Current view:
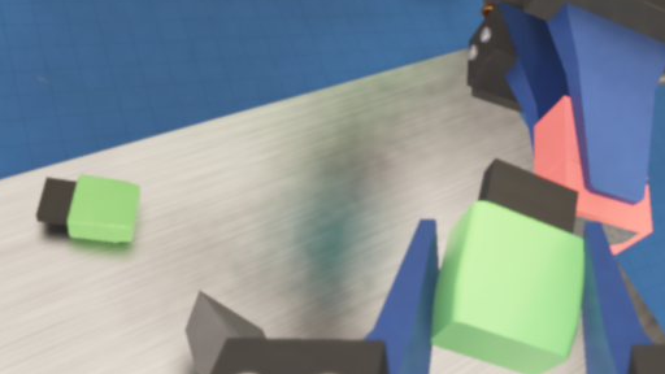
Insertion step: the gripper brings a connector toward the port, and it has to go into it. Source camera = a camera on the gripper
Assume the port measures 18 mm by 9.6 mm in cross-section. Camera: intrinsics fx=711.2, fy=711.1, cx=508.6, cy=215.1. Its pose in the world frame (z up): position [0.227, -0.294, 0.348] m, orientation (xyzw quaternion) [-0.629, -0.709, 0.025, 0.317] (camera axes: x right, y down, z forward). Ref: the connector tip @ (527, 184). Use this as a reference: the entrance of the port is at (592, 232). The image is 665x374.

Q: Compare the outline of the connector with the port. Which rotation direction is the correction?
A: Clockwise
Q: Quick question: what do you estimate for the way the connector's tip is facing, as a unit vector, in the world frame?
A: [-0.99, 0.16, 0.03]
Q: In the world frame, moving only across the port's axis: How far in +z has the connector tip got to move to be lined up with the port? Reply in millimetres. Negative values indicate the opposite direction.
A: -21
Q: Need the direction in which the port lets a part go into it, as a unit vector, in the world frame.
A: [-1.00, 0.00, 0.02]
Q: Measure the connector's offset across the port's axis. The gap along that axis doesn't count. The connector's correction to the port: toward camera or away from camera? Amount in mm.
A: Away from camera, 31 mm.
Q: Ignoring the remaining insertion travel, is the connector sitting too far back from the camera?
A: No.
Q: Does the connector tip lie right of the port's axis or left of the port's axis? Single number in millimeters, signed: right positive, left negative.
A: -13
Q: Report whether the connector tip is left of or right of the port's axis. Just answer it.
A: left
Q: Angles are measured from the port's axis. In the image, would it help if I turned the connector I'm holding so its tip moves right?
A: No
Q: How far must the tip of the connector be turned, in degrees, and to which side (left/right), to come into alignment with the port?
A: 8 degrees, left
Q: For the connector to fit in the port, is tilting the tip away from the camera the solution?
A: No
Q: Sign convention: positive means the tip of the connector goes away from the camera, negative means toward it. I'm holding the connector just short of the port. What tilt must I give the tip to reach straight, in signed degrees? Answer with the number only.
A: -4
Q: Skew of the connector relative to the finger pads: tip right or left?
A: right
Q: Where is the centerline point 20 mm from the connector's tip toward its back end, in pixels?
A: (510, 279)
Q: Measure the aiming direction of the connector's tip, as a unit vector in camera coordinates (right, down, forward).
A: [0.16, -0.84, 0.51]
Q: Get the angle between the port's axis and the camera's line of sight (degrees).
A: 64
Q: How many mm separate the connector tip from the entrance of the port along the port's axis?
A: 5 mm
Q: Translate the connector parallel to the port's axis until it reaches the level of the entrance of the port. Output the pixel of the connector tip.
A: (527, 161)
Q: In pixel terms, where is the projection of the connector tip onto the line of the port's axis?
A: (593, 253)
